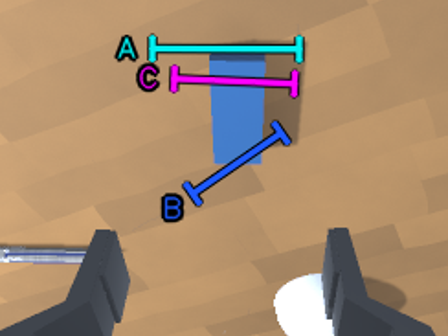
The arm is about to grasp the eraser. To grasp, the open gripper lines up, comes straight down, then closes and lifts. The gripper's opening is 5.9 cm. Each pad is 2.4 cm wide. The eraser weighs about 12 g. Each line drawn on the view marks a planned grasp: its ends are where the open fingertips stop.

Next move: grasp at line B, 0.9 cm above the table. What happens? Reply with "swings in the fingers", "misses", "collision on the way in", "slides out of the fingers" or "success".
slides out of the fingers
